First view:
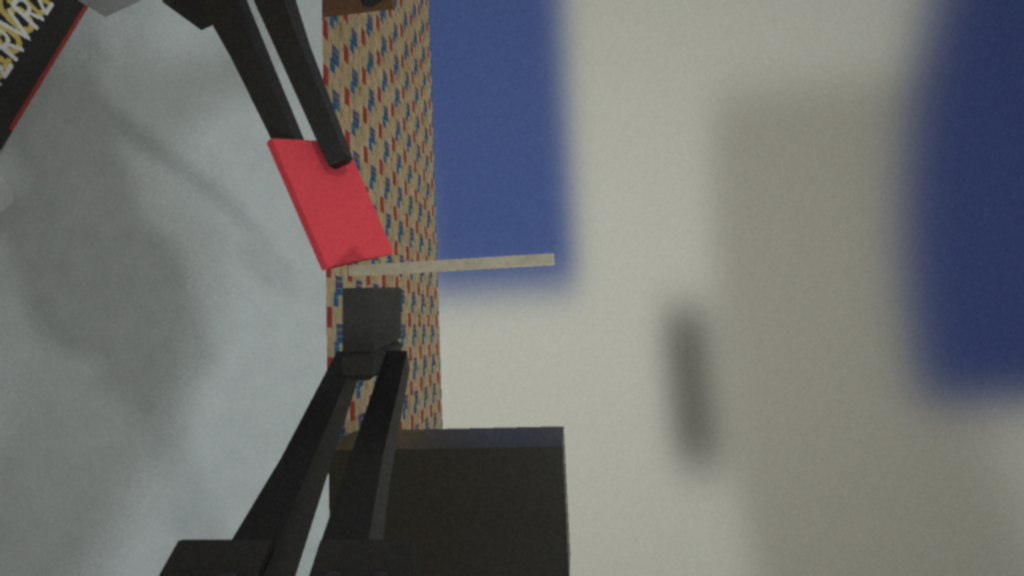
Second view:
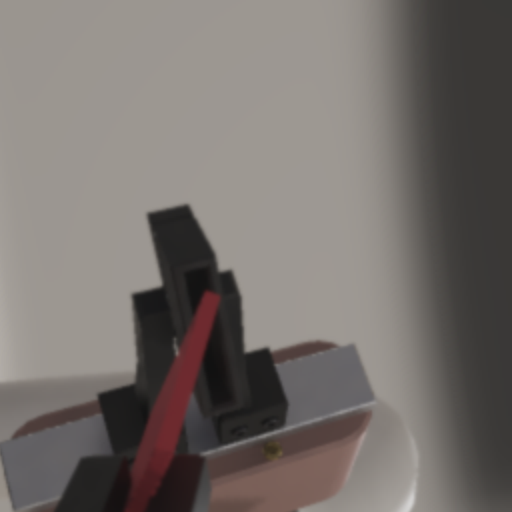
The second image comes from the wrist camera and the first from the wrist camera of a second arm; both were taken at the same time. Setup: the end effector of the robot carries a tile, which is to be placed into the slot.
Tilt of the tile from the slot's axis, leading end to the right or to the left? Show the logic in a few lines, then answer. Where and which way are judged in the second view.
Leading end at [185, 354]
30 mm back along its center line: [145, 478]
If it were straight, that would be at [229, 460]
The difference has a component of 84.6 px to the left
At about 7.25 px/mm, that's 84.6 / 7.25 = 11.7 mm
Its tail end leans asin(11.7 / 30) = 23° that way, so its leading end points to the right
So: Right
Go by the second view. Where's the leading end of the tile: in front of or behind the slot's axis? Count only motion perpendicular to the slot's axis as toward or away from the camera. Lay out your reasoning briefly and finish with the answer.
The second view: leading end at [185, 354], slot at [209, 341]
The first view: leading end at [360, 261], slot at [375, 287]
Let g be the gap along the axis, d the offset away from the second view's camera, and s the offset to the right in the second view
s ≈ -4.7 mm
In the second view it looks 0.4 mm out along the axis: 0.55 g + 0.84 d + 0.02 s = 0.4
In the first view it looks 7.9 mm out along the axis: 1.0 g = 7.9
Solving: g = 7.9 mm, d = -4.6 mm
So: In front
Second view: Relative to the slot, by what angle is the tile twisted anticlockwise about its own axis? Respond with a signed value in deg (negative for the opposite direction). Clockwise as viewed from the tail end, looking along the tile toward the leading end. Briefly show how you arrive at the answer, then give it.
Across its leading end, its midline runs from [178, 351] to [192, 357]
Matched to the slot, that would run from [178, 354] to [192, 354]
So it's rolled about 29° clockwise
So: -29
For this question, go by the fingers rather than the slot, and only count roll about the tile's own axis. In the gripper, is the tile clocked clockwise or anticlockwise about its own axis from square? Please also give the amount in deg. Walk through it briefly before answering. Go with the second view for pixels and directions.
Across its leading end, its midline runs from [178, 351] to [192, 357]
Square in the fingers, that would run from [177, 354] to [192, 354]
So it's rolled about 27° clockwise
So: Clockwise, 27 deg
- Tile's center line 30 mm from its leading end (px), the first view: [320, 167]
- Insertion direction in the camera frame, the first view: [0.00, 1.00, 0.00]
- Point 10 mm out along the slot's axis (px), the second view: [223, 370]
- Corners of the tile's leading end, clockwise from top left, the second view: [206, 289], [220, 295], [166, 414], [152, 409]
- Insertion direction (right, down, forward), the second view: [-0.40, -0.48, 0.78]
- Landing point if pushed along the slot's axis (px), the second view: [175, 331]
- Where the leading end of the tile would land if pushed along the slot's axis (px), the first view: [360, 287]
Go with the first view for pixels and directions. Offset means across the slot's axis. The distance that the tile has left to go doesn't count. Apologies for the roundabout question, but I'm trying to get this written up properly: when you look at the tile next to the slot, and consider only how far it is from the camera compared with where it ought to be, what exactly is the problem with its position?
It's too far from the camera
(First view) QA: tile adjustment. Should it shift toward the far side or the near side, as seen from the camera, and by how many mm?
Near side, 5.1 mm
